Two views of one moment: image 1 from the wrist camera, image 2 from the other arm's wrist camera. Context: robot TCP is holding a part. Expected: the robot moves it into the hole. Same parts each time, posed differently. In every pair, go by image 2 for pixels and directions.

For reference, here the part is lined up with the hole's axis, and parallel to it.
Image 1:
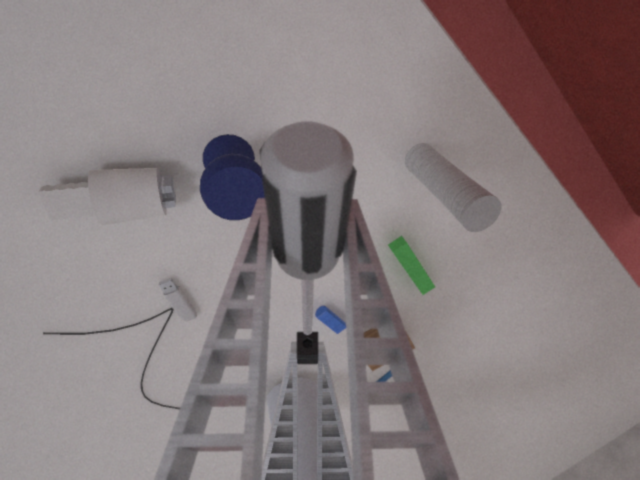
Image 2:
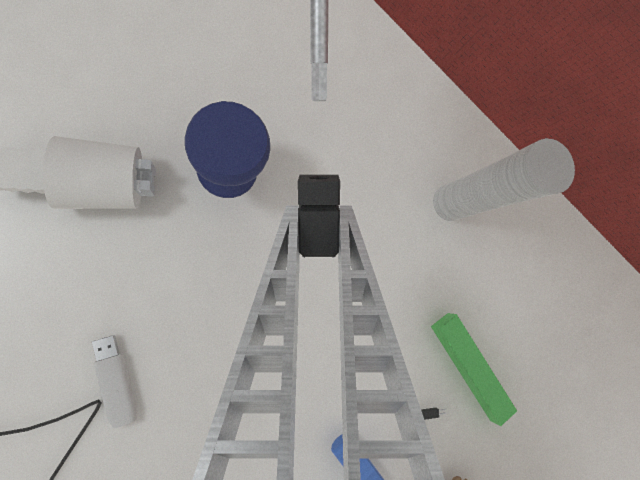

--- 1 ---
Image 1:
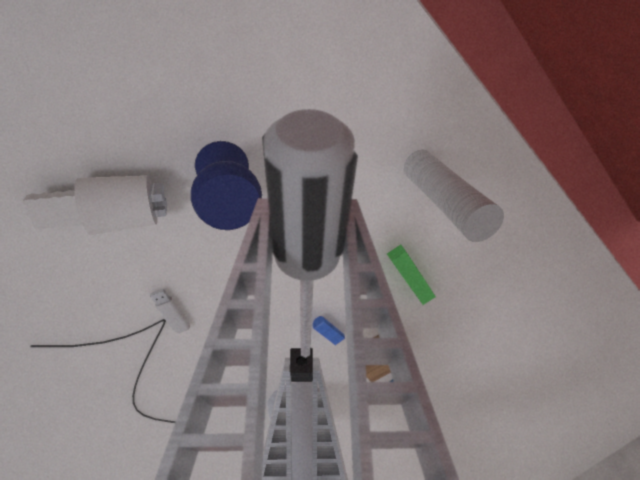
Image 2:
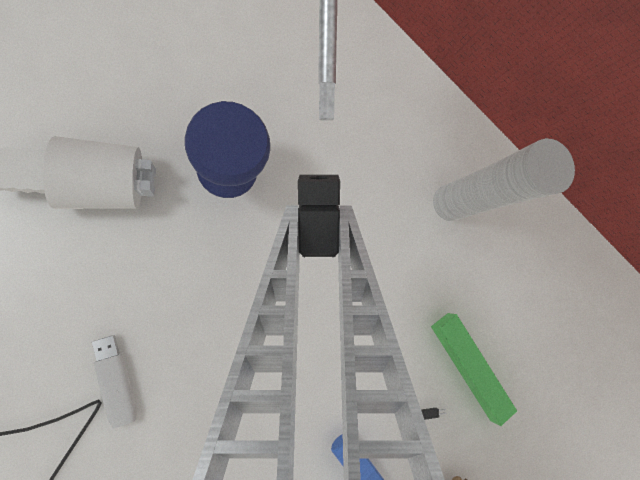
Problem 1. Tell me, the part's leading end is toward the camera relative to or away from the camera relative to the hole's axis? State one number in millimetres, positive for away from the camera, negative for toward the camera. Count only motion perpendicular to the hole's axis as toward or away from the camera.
-0.8
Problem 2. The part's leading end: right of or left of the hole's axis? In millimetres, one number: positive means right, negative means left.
2.1
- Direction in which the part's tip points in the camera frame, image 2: [-0.01, 0.98, 0.20]

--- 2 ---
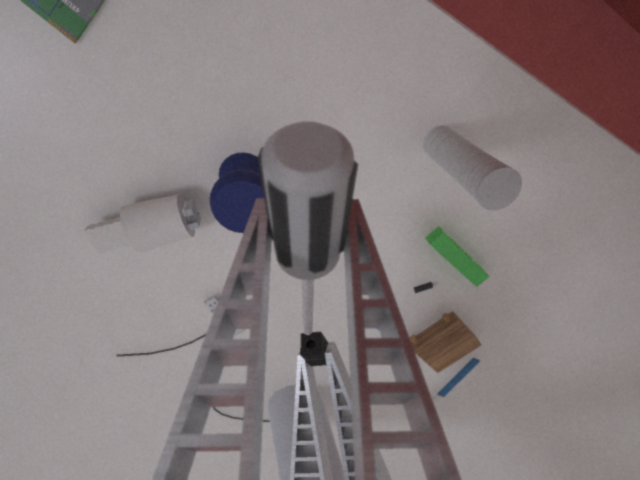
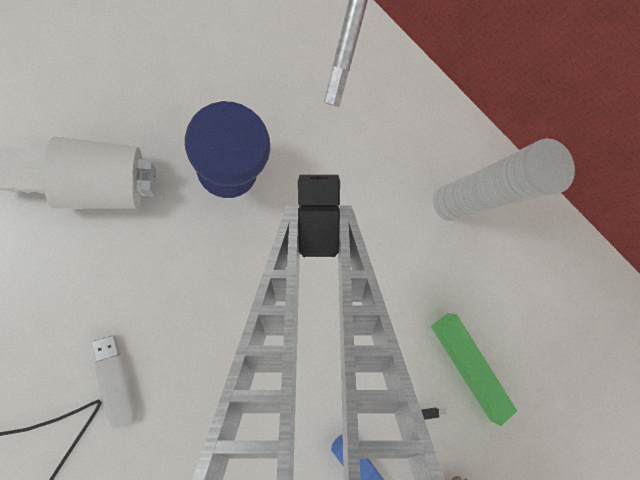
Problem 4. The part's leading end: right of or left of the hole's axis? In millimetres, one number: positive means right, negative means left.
3.5
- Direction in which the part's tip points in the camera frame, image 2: [-0.25, 0.91, 0.32]

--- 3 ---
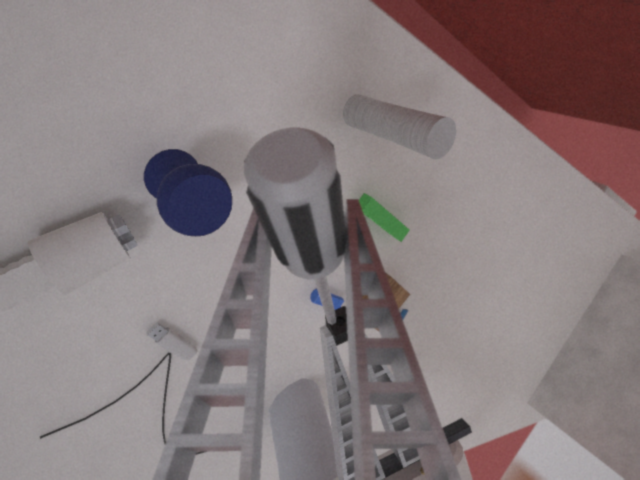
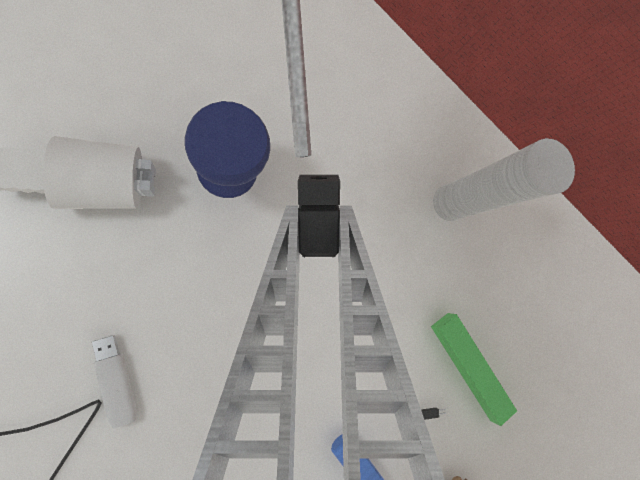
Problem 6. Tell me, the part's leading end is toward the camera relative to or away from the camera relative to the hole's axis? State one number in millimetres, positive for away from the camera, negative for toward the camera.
0.2
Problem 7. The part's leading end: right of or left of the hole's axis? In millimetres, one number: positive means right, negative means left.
-4.7
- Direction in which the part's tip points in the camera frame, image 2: [0.07, 0.95, 0.31]
